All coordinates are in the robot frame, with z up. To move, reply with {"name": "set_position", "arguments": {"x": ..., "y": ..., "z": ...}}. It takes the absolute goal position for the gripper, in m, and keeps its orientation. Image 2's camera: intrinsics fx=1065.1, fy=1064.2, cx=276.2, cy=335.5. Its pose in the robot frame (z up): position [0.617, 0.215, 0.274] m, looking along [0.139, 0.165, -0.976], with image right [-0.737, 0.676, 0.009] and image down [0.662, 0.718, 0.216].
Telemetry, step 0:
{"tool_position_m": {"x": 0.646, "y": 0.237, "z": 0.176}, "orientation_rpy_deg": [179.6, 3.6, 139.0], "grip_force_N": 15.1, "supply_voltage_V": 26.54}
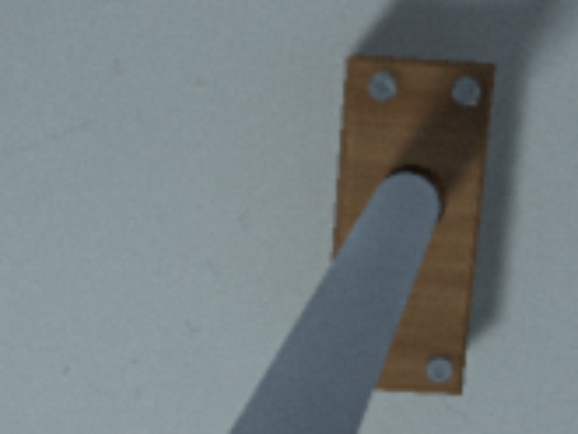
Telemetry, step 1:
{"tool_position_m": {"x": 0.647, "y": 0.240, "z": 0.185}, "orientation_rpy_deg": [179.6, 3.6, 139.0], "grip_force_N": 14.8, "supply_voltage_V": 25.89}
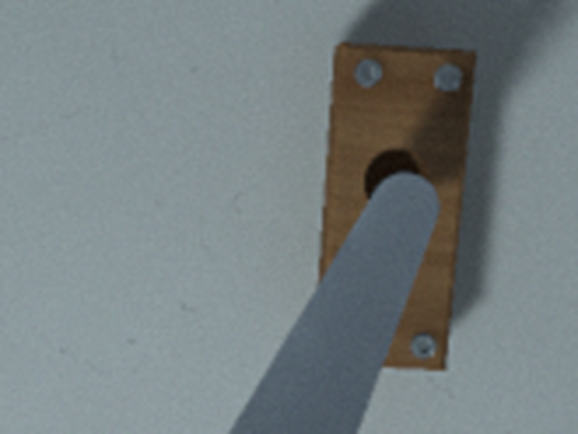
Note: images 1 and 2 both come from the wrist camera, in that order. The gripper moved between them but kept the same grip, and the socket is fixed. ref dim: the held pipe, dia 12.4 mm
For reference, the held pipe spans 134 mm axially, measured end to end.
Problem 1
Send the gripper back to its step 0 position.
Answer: {"name": "set_position", "arguments": {"x": 0.646, "y": 0.237, "z": 0.176}}
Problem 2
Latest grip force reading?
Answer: 14.8 N
